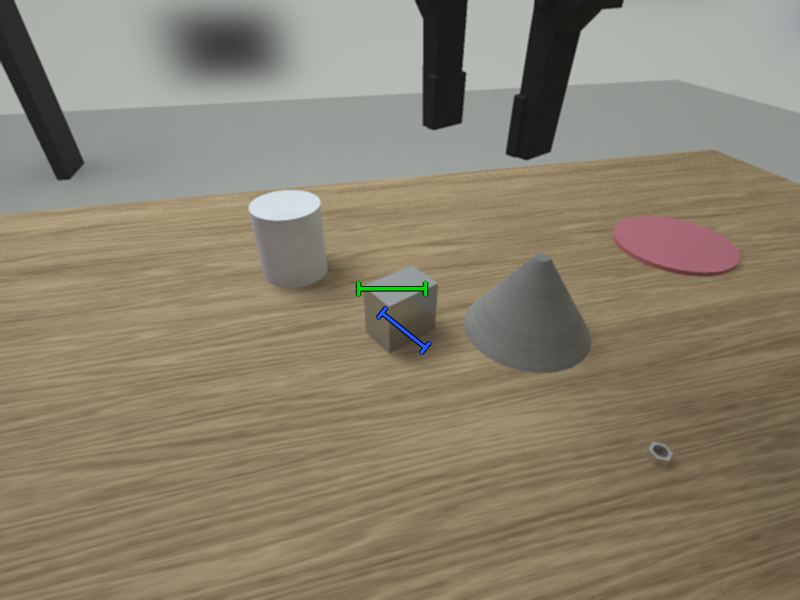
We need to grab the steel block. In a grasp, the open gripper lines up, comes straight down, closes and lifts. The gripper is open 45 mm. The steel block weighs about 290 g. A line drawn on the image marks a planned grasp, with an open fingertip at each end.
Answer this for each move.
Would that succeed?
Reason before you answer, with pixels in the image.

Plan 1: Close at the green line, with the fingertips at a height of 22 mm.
Open fingertips: [358, 288] and [425, 288]
Way in: a finger hits the steel block at [428, 277].
Answer: No.
